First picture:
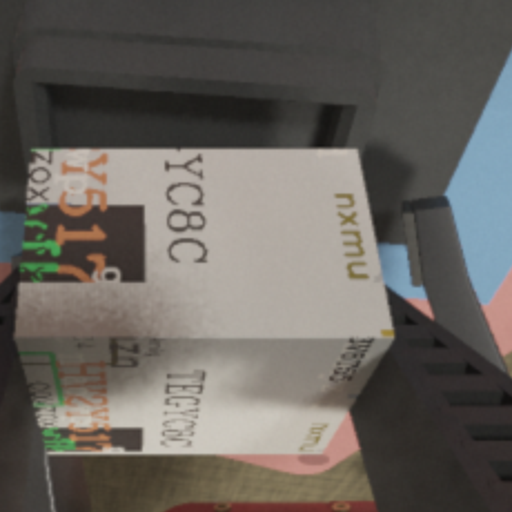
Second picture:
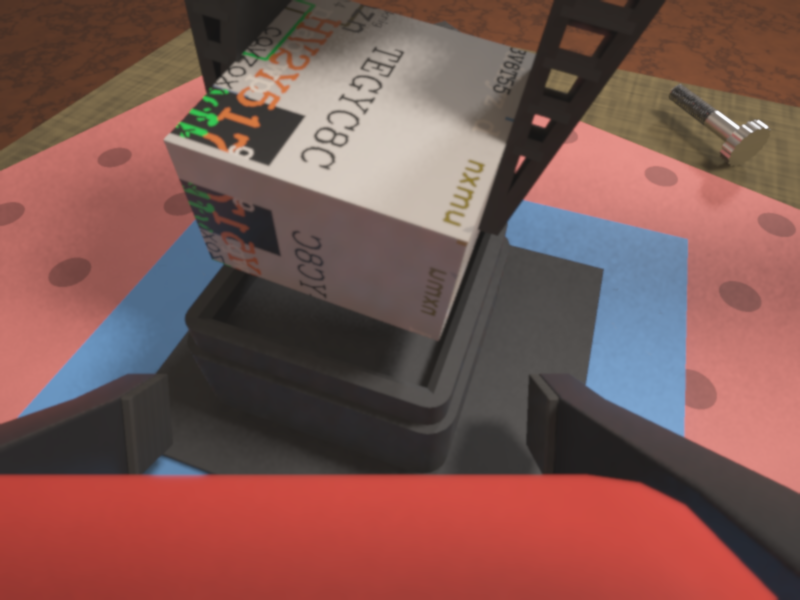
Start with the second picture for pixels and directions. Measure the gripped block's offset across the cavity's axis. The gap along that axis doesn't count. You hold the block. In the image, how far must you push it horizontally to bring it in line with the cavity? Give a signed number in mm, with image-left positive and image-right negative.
+2.9 mm
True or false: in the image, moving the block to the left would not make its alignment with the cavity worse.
True
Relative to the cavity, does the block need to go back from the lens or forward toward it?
Forward toward the lens, 4.3 mm.
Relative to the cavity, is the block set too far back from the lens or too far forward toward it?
Too far back from the lens, 4.3 mm.
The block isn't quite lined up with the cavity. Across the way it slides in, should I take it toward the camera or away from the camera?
toward
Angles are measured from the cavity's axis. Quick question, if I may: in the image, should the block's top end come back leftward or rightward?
It should come back 3.1° leftward.
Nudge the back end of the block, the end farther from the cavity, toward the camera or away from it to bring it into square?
Away from it
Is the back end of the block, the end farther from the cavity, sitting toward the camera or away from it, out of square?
Toward the camera
